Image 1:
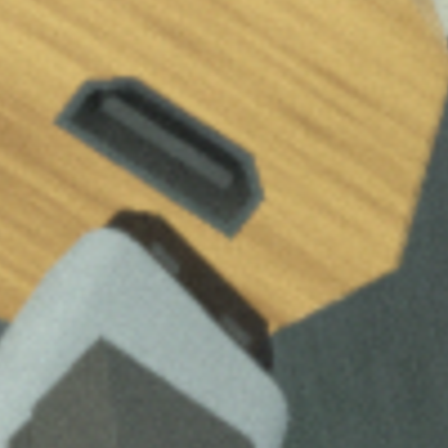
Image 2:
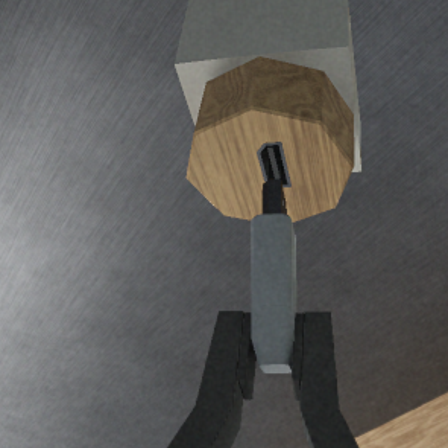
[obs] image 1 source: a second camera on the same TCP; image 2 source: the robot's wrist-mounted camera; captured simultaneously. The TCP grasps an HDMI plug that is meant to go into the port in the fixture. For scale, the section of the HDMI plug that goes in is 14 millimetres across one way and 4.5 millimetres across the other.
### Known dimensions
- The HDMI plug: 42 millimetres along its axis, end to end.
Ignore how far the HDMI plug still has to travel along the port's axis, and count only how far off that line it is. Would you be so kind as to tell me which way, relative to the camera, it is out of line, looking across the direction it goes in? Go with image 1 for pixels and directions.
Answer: Away from the camera

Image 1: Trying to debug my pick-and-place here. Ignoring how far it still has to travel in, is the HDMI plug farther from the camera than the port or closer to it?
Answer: Farther

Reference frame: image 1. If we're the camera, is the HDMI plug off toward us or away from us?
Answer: away from us

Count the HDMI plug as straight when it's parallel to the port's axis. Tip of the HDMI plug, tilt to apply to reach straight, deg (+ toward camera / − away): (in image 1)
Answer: 9°

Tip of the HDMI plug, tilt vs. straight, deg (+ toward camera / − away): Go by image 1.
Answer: -9°

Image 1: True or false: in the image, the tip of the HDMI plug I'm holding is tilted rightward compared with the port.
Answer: True

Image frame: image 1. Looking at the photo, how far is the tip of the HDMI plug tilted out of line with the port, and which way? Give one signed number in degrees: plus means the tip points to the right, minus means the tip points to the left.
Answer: 14°

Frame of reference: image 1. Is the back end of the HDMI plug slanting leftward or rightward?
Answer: It slants leftward.

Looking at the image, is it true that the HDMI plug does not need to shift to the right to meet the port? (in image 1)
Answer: Yes

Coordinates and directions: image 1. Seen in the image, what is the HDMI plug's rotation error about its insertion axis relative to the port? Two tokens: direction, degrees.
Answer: clockwise 5

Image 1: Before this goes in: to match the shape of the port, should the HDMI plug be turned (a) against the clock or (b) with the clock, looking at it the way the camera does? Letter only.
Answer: a

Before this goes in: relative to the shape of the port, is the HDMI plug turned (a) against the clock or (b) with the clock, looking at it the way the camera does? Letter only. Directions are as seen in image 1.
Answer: b
